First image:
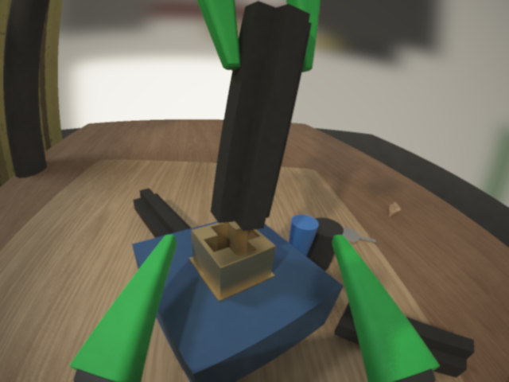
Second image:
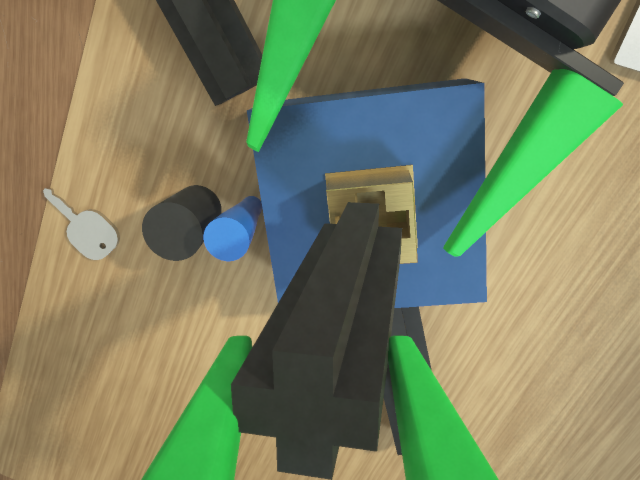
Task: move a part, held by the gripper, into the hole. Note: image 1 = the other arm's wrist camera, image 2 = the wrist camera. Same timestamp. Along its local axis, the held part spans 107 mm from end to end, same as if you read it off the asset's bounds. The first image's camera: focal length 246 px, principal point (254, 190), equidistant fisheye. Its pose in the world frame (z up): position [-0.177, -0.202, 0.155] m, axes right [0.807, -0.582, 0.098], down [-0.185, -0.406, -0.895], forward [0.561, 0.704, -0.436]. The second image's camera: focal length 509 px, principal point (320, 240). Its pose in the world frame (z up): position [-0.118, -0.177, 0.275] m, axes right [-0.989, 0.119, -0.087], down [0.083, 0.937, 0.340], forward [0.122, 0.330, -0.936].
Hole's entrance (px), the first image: (232, 238)
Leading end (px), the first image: (240, 214)
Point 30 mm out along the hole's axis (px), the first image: (235, 191)
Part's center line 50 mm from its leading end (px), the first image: (257, 124)
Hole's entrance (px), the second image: (372, 227)
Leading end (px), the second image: (362, 240)
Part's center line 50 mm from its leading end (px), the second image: (343, 295)
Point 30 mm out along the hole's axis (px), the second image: (373, 253)
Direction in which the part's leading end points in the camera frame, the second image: [0.19, -0.34, 0.92]
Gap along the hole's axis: 14.5 mm
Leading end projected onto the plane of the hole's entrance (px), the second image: (362, 228)
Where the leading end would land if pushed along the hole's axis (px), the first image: (238, 235)
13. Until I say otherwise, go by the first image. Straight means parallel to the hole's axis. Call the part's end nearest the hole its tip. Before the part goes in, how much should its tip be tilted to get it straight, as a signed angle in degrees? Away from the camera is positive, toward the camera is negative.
+3°
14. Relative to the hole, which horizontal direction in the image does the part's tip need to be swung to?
Right
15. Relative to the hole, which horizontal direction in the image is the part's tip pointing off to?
Left
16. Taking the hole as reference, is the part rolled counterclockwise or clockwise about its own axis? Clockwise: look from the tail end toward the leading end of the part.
Clockwise
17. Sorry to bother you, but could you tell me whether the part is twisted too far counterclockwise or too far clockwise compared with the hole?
Clockwise
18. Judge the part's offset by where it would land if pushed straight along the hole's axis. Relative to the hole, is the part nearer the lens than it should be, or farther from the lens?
Farther
